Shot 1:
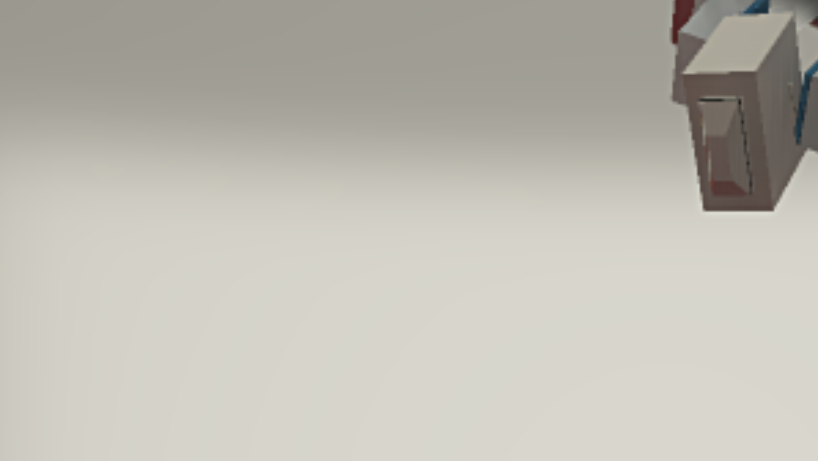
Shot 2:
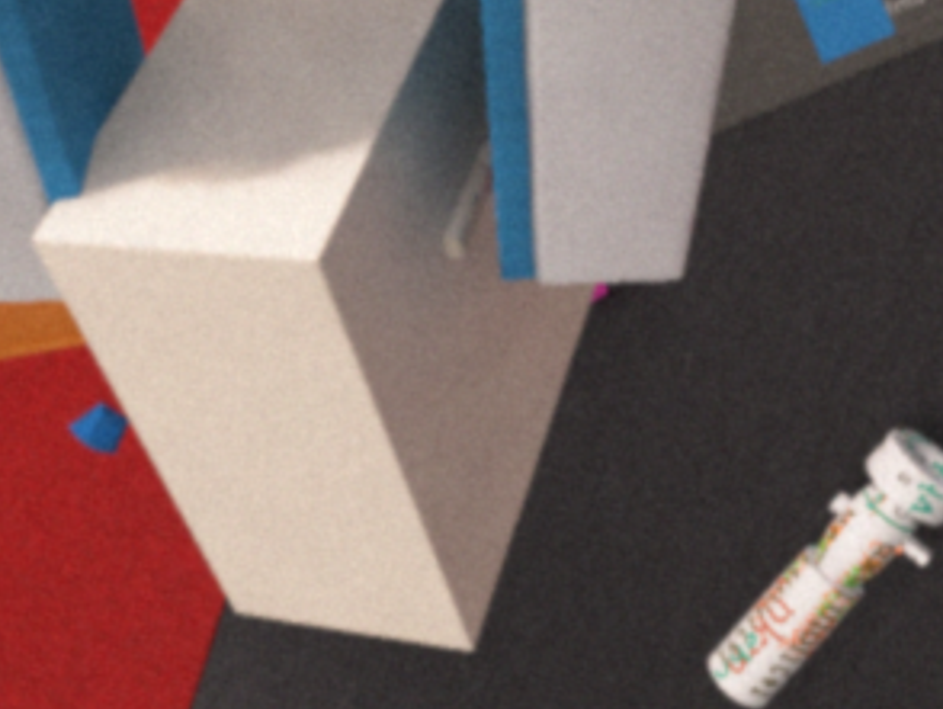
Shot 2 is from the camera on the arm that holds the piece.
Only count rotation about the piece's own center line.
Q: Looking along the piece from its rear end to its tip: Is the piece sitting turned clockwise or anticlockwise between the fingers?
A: clockwise

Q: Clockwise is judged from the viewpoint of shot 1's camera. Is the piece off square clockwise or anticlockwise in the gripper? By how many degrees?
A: anticlockwise, 17°

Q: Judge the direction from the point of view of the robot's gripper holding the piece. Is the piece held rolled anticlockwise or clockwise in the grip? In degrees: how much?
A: clockwise, 17°
